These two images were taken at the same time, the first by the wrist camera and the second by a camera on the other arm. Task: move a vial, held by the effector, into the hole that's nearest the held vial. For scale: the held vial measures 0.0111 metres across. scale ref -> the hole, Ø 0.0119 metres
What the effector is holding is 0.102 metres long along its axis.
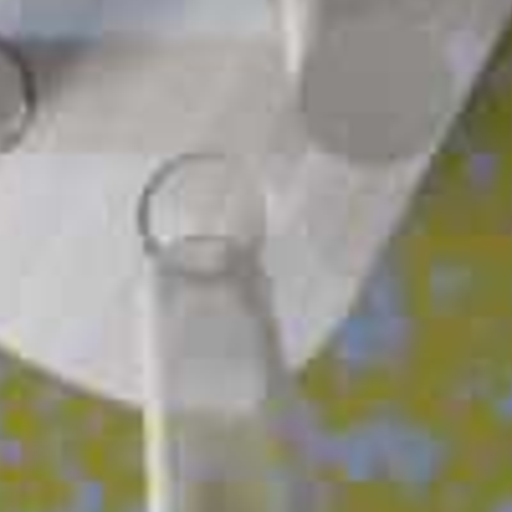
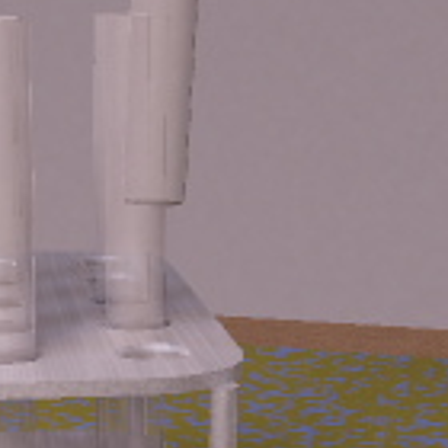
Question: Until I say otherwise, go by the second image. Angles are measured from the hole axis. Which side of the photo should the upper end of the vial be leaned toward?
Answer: The left.
